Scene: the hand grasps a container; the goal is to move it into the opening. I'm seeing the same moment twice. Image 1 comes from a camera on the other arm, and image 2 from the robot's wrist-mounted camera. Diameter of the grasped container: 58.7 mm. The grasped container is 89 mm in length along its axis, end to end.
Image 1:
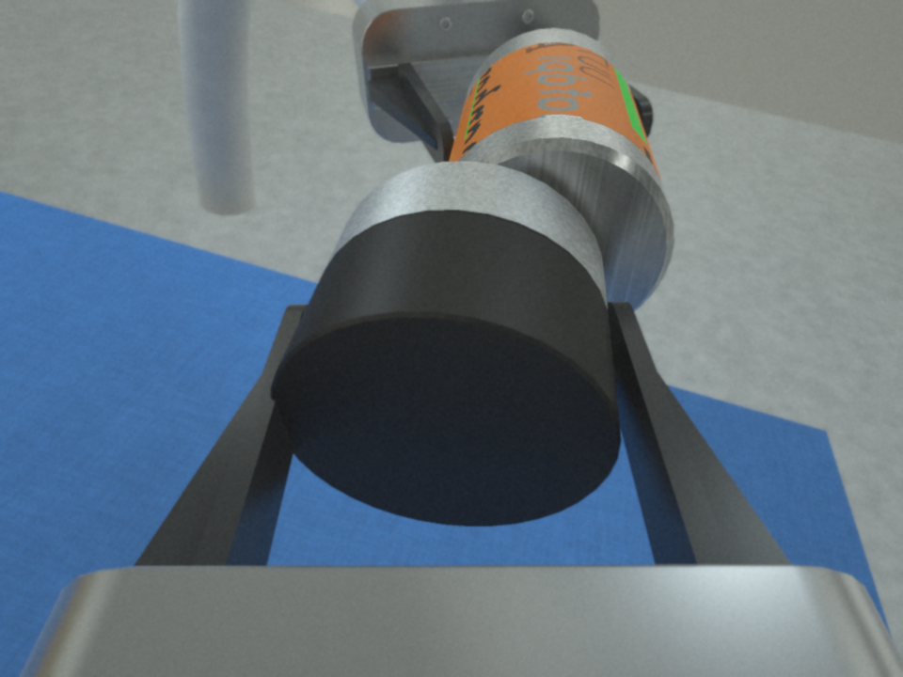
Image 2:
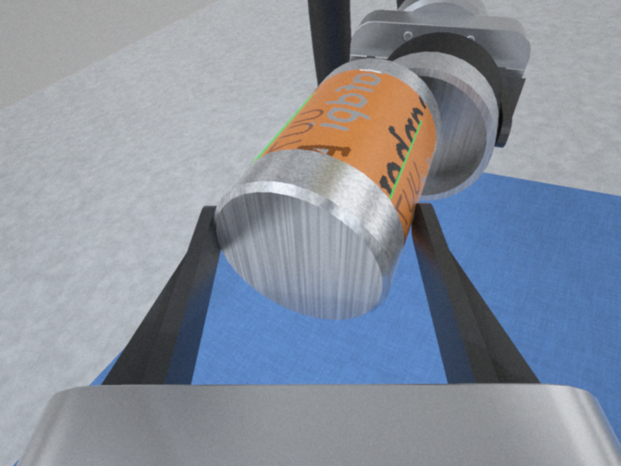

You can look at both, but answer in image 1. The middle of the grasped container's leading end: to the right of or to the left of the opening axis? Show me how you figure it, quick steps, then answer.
Leading end at (547, 258), opening at (468, 284)
Gap along the axis ≈ 3.1 mm
Pushed straight in, it lands at (547, 266)
Its miss has a component of 77.6 px right
Scale that way ≈ 4.08 px/mm
Offset = 77.6 / 4.08 = 19.0 mm
Final answer: Right

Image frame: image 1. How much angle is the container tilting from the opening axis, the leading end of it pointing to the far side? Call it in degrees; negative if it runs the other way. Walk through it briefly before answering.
Leading end at (547, 258)
50 mm back along its center line: (546, 166)
If it were straight, that would be at (549, 161)
The difference has a component of 4.4 px to the far side
At about 3.05 px/mm, that's 4.4 / 3.05 = 1.4 mm
Its rear end leans asin(1.4 / 50) = 2° that way, so its leading end points to the near side
Final answer: -2

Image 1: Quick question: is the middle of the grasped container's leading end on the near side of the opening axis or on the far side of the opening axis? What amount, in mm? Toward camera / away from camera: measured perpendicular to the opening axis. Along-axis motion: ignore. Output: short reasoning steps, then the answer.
Image 1: leading end at (547, 258), opening at (468, 284)
Image 2: leading end at (374, 123), opening at (415, 142)
Let g be the gap along the axis, d the offset away from image 1's camera, and s the offset to the right in image 1
s ≈ 19.0 mm
In image 1 it looks 9.3 mm out along the axis: 0.63 g - 0.77 d + 0.08 s = 9.3
In image 2 it looks -1.3 mm out along the axis: 0.51 g + 0.84 d + 0.18 s = -1.3
Solving: g = 3.1 mm, d = -7.5 mm
Final answer: 7.5 mm to the near side

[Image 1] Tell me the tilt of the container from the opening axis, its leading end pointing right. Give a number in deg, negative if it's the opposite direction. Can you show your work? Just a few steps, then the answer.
Leading end at (547, 258)
50 mm back along its center line: (546, 166)
If it were straight, that would be at (549, 161)
The difference has a component of 2.2 px left
At about 3.27 px/mm, that's 2.2 / 3.27 = 0.7 mm
Its rear end leans asin(0.7 / 50) = 1° that way, so its leading end points right
Final answer: 1
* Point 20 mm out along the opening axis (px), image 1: (475, 238)
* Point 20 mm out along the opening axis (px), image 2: (404, 165)
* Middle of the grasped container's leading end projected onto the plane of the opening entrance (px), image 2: (376, 120)
